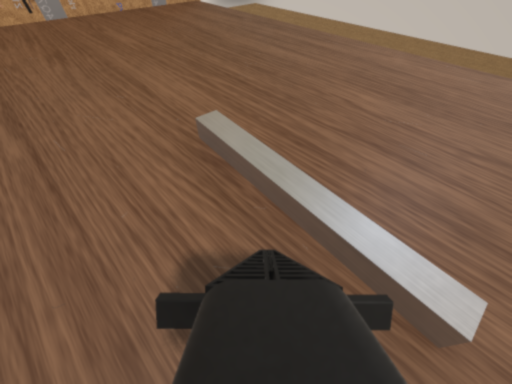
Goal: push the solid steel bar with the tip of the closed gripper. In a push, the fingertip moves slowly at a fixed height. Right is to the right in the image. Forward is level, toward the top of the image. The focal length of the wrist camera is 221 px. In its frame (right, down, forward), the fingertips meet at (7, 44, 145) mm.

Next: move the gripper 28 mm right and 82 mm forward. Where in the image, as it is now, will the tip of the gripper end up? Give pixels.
(295, 173)

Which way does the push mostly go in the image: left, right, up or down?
up

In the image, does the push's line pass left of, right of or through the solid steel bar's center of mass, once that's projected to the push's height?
Through it

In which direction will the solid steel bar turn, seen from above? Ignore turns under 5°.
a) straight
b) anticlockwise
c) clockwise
a
